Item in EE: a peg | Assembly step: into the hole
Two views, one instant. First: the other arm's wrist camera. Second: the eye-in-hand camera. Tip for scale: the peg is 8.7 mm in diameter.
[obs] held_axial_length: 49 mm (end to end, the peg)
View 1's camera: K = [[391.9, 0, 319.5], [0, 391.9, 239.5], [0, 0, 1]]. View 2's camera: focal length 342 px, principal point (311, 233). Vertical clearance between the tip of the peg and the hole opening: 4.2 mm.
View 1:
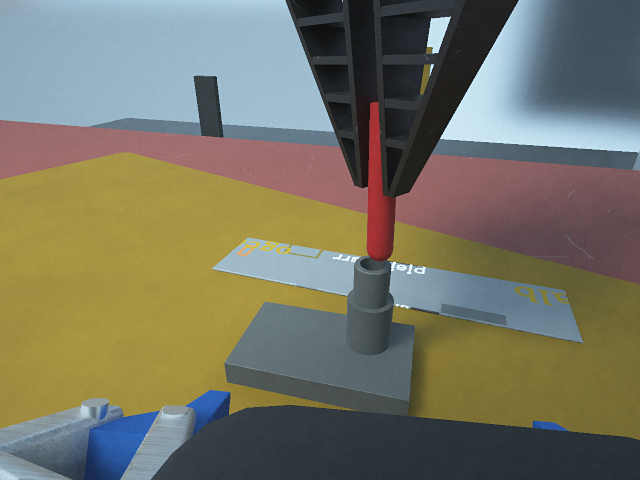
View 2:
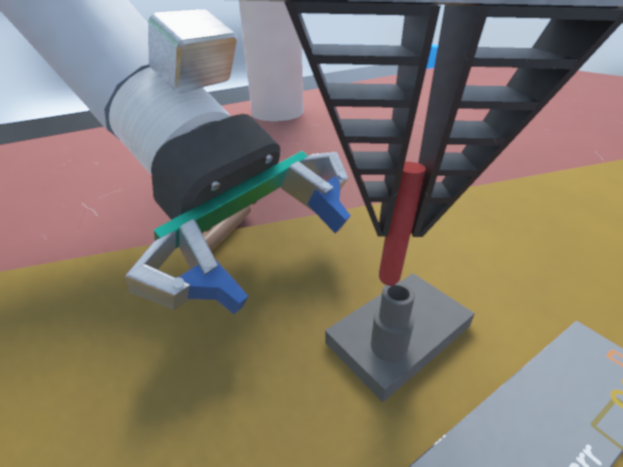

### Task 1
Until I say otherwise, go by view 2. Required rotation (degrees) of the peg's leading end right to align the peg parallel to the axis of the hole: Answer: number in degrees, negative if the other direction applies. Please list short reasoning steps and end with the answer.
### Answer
Leading end at (388, 282)
30 mm back along its center line: (400, 219)
If it were straight, that would be at (397, 219)
The difference has a component of 3.2 px right
At about 2.98 px/mm, that's 3.2 / 2.98 = 1.1 mm
Its upper end leans asin(1.1 / 30) = 2° that way, so its leading end points left
Final answer: 2
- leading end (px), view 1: (379, 259)
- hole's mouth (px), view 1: (372, 263)
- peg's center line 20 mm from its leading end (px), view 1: (381, 202)
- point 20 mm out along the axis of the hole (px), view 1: (376, 210)
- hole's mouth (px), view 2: (398, 292)
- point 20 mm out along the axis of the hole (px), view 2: (405, 253)
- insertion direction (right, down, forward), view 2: [0.02, 0.81, 0.58]
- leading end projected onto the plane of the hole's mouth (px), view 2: (386, 290)
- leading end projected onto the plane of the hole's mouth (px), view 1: (378, 270)
